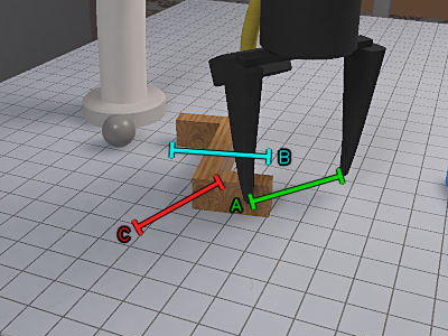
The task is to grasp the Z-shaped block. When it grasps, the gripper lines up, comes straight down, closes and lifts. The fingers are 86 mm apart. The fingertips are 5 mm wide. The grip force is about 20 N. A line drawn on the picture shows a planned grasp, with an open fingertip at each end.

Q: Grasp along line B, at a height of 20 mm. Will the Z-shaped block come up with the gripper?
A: Yes
